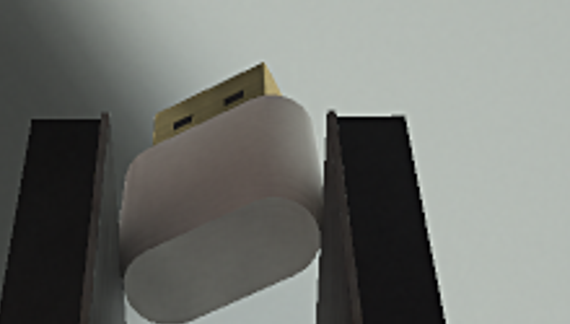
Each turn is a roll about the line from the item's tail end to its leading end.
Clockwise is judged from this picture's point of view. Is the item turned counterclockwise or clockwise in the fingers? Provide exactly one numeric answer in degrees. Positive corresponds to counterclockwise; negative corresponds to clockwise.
+27

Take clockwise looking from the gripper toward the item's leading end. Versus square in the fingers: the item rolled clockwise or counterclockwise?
counterclockwise
